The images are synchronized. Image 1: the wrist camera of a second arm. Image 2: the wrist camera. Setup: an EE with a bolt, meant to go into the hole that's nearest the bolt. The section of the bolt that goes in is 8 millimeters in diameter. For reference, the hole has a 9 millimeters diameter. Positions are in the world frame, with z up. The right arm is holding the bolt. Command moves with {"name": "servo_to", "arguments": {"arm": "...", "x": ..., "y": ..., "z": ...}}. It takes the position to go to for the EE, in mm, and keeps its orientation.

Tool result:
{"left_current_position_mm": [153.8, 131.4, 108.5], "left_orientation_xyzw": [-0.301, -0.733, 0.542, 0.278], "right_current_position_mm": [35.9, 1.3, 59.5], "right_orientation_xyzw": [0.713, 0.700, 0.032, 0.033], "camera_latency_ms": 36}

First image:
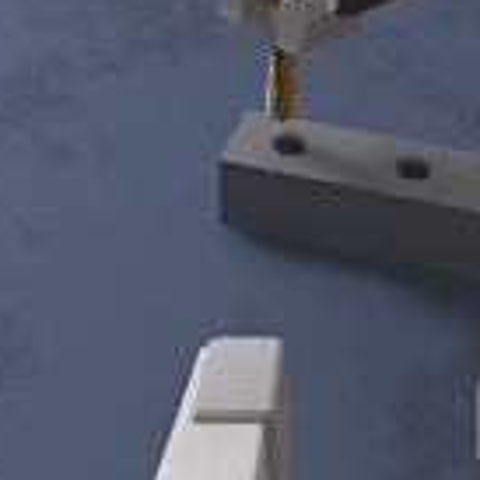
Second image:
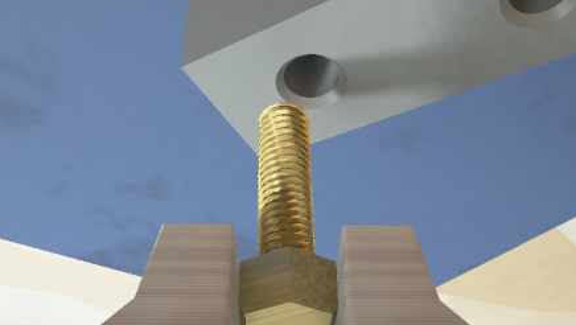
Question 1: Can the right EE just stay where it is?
{"name": "servo_to", "arguments": {"arm": "right", "x": 35.9, "y": 1.3, "z": 59.5}}
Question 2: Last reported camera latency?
36 ms
